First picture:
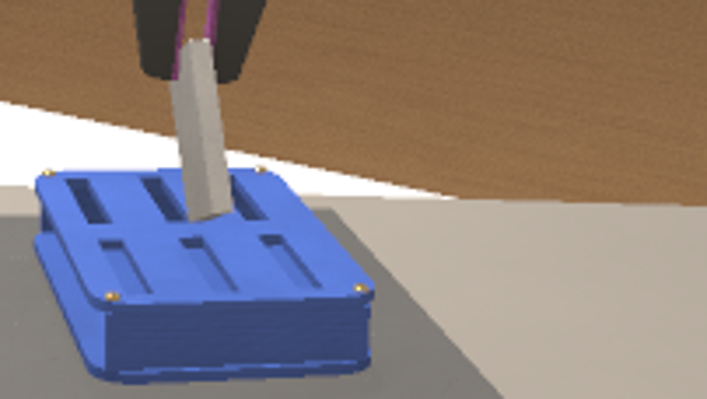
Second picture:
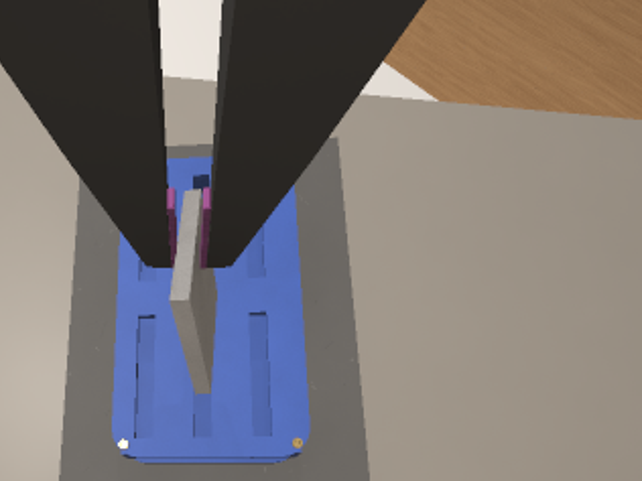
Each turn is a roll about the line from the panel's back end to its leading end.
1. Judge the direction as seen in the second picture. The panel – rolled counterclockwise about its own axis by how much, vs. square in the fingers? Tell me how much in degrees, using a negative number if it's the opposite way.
-5
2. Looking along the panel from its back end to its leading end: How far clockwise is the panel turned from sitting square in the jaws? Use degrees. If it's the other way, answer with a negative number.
5
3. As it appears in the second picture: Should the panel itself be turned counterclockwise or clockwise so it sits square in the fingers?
counterclockwise
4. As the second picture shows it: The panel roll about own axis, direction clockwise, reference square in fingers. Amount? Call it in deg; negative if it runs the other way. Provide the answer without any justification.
5
